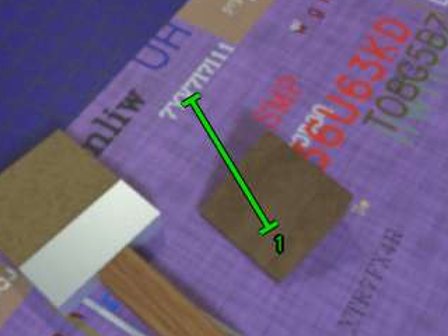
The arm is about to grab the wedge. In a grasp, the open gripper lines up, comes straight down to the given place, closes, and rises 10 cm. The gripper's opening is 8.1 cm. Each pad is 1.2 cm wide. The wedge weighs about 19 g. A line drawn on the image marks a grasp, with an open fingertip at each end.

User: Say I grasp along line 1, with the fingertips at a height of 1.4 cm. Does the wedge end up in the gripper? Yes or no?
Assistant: No
